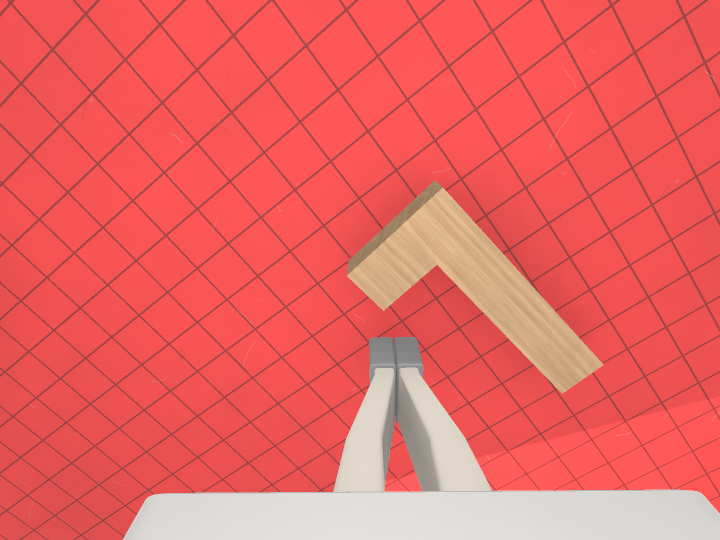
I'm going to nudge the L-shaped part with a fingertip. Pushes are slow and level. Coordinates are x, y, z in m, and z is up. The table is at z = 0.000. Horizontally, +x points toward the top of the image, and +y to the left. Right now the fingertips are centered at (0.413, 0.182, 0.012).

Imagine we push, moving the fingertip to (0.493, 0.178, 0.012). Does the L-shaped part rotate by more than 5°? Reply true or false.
true
